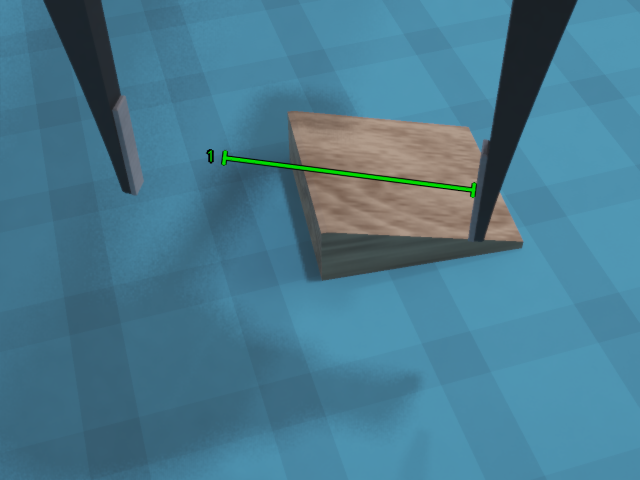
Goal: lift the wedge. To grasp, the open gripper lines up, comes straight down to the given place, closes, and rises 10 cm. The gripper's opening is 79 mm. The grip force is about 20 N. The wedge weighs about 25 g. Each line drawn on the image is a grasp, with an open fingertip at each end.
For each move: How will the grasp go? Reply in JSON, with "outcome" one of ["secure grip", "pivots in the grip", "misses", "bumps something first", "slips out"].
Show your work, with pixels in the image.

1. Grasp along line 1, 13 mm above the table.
Open fingertips: (224, 157) and (473, 190)
Way in: clear.
The fingers overlap it by 8 mm from their tips.
They meet a corner or a slope.
That's too steep for friction to hold.
Answer: {"outcome": "slips out"}
